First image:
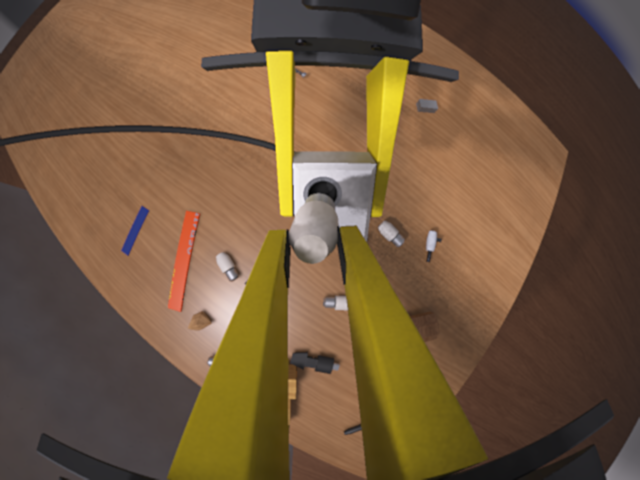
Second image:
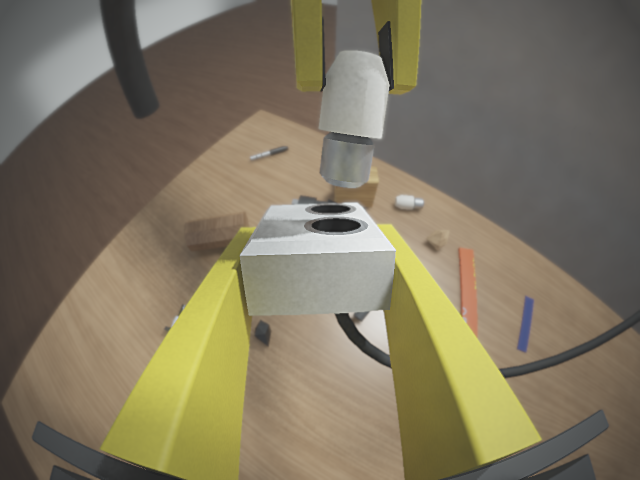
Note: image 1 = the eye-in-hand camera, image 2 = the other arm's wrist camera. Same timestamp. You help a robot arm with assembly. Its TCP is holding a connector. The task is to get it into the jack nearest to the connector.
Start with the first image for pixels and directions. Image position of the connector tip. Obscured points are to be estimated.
(319, 206)
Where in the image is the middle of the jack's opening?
(322, 194)
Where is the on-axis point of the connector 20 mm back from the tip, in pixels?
(315, 227)
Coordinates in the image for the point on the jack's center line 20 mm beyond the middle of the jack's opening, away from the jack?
(325, 216)
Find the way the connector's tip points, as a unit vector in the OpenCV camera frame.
[0.09, -0.49, 0.87]
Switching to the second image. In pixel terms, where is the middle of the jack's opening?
(336, 224)
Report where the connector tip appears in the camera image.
(343, 182)
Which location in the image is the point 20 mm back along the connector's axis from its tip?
(353, 110)
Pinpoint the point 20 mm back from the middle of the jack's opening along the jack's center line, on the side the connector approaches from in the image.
(335, 154)
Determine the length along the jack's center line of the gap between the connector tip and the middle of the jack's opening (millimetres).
12
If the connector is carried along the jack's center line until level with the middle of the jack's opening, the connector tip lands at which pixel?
(343, 224)
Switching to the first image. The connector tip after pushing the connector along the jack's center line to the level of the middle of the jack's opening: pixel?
(318, 194)
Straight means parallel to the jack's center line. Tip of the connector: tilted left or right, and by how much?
Right by 7°
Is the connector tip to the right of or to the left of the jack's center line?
Left
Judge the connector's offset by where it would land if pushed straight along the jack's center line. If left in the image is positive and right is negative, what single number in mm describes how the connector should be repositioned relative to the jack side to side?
-2 mm
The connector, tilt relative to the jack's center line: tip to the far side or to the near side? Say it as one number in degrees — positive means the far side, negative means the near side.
7
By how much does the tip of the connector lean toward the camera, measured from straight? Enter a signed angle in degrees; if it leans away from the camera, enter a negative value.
-7°
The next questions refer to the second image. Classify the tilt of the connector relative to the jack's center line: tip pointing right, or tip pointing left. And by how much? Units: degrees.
8° left
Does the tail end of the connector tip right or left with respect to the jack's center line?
Right
